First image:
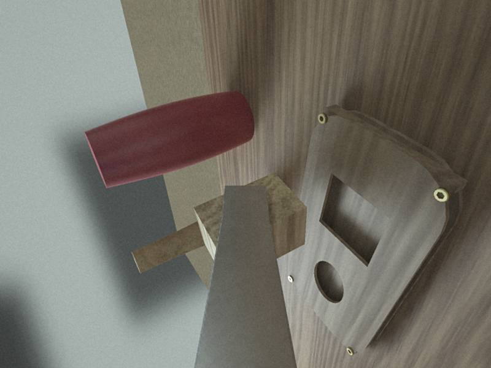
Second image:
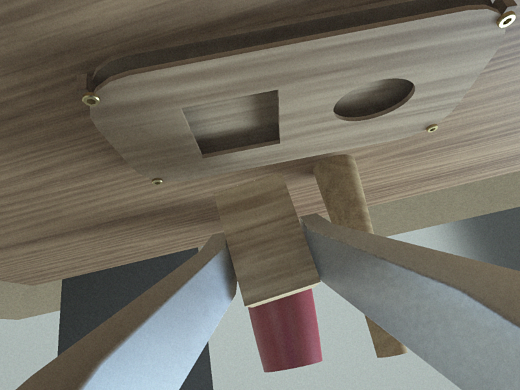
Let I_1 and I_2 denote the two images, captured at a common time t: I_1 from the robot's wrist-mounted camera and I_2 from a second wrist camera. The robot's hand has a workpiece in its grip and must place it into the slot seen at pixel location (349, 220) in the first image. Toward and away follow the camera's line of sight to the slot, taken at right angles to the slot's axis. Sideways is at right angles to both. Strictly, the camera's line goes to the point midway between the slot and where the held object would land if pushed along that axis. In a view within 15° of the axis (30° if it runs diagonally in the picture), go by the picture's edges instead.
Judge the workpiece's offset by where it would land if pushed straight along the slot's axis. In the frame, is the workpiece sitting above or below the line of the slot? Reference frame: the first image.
Above
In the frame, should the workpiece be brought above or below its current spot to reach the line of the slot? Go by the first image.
Below
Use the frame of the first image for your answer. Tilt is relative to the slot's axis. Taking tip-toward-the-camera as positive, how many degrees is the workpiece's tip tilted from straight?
8 degrees
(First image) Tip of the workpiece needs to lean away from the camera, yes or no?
Yes
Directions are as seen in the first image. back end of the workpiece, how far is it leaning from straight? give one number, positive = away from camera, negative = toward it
+8°
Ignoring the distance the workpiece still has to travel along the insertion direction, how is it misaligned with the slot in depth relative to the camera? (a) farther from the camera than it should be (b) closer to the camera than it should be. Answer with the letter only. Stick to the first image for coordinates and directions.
a
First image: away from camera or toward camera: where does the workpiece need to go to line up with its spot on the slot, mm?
toward camera, 11.3 mm
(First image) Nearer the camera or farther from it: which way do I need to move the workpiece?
Nearer the camera.
